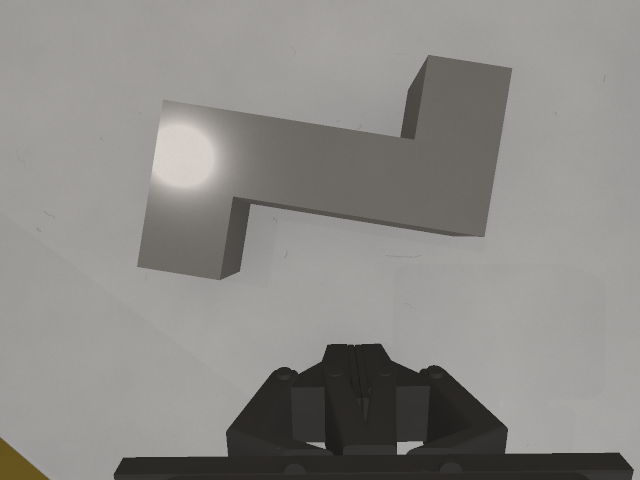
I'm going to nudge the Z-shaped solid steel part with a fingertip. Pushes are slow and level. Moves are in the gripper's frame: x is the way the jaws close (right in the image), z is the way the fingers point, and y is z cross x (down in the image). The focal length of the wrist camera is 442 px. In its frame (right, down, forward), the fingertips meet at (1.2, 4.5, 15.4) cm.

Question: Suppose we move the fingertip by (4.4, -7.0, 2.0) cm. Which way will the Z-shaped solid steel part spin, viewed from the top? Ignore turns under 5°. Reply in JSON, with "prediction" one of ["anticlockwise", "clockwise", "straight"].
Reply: {"prediction": "anticlockwise"}
